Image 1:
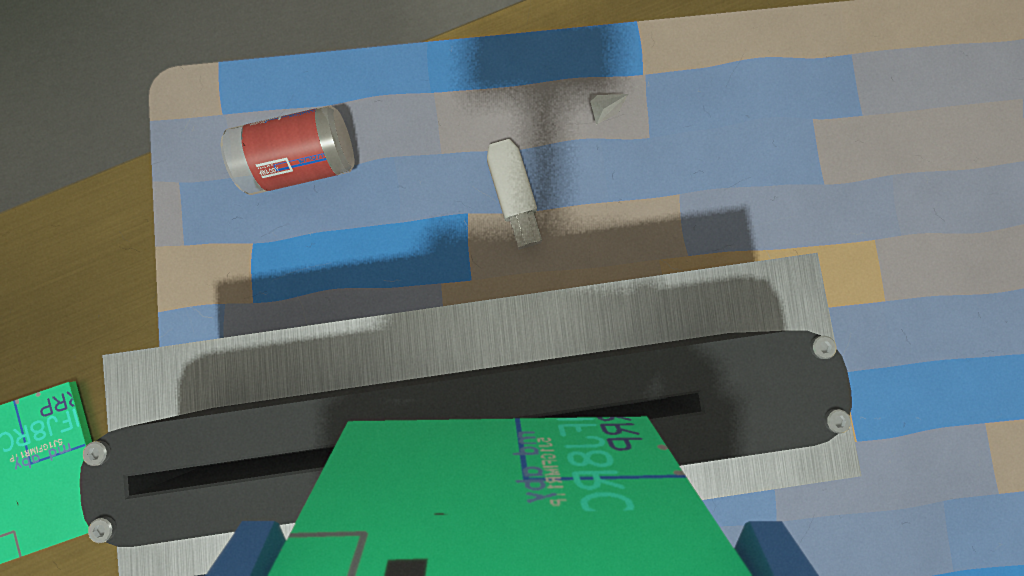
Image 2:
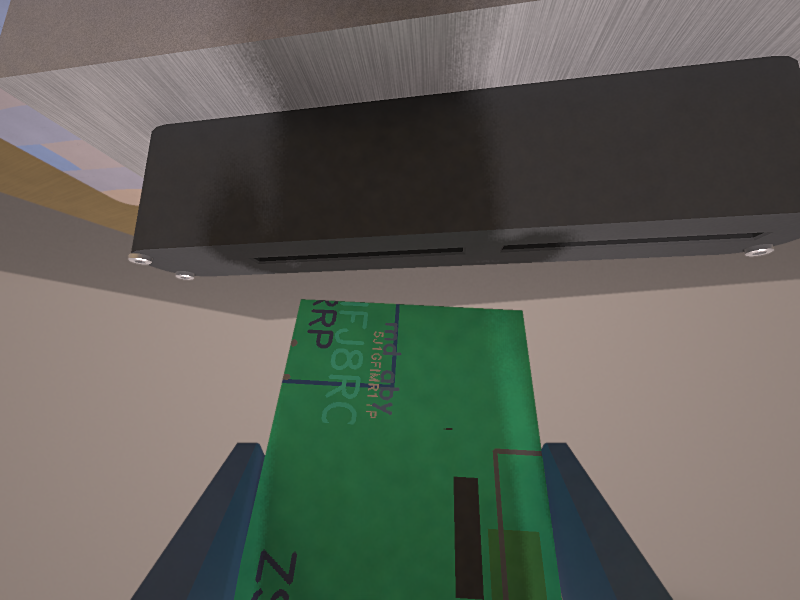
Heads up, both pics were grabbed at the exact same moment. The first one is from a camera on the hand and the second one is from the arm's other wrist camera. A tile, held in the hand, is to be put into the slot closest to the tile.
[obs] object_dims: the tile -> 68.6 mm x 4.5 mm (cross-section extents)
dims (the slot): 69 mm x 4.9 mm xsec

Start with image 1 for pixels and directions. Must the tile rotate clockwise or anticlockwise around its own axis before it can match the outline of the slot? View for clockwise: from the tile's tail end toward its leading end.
anticlockwise

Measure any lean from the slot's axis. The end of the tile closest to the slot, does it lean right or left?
It leans left.

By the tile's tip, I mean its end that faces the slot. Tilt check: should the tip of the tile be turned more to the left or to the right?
right

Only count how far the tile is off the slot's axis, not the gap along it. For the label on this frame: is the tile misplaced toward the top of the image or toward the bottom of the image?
Top

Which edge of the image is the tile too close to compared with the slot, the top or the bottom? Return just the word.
top

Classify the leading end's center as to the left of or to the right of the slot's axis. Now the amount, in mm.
left, 18.0 mm

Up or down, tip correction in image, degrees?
Down 18°
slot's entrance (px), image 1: [570, 421]
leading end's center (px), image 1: [499, 427]
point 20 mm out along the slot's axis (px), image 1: [579, 434]
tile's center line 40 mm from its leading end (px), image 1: [507, 539]
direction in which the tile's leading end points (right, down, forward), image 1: [-0.05, -0.21, 0.98]
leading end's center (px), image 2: [410, 307]
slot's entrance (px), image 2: [354, 256]
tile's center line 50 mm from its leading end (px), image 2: [402, 488]
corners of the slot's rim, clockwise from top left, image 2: [251, 258], [463, 248], [463, 253], [259, 263]
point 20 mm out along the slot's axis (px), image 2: [353, 317]
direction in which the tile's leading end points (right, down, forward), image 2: [0.05, -0.87, 0.49]
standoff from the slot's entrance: 16.7 mm
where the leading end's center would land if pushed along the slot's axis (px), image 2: [410, 257]
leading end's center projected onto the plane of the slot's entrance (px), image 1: [500, 418]

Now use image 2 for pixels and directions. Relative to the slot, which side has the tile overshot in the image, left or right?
Right

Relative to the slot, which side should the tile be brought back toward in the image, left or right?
Left
